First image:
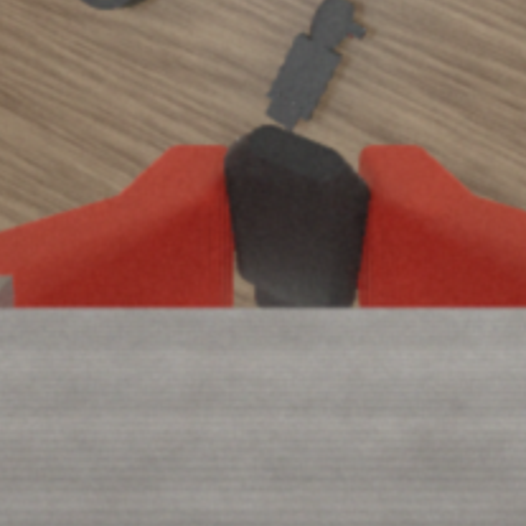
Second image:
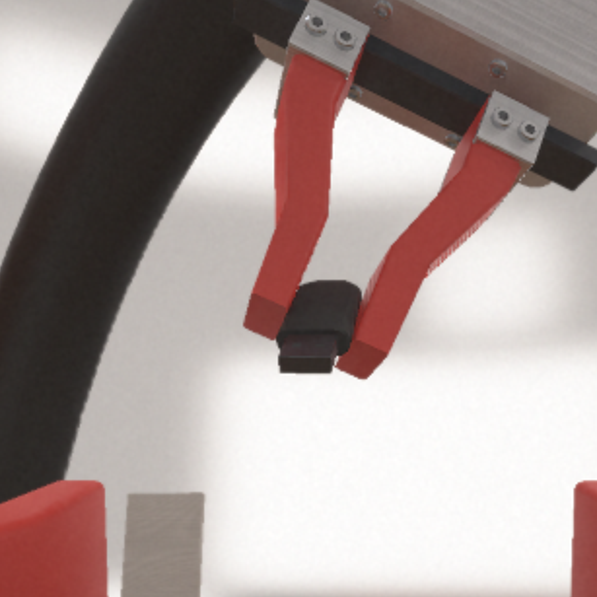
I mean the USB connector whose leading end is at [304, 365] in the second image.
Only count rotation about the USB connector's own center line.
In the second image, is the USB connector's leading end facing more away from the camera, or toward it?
Toward
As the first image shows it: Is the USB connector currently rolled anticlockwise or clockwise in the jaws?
Clockwise
